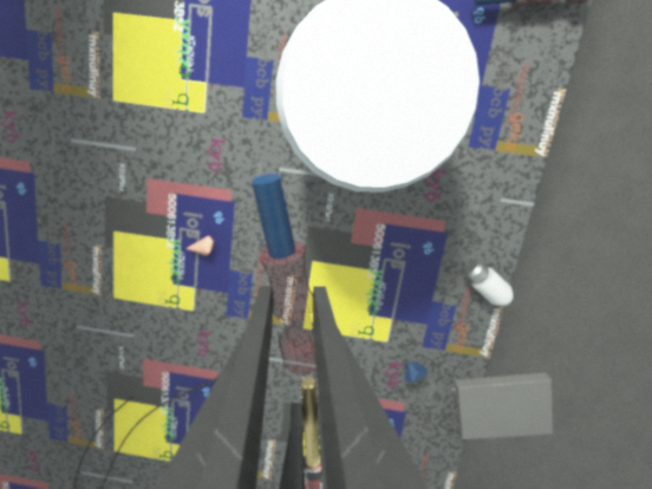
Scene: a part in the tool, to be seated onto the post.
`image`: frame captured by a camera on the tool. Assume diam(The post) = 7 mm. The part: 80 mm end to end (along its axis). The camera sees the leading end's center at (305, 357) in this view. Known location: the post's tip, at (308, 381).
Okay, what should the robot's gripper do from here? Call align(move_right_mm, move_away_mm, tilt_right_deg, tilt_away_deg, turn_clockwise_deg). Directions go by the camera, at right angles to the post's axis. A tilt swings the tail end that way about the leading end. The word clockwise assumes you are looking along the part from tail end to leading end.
align(0.6, 5.1, 7, 5, 0)
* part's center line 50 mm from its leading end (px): (282, 254)
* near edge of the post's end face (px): (308, 386)
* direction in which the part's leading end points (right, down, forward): [0.16, 0.91, 0.39]
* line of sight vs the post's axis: 48 deg
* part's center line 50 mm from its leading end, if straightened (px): (298, 246)
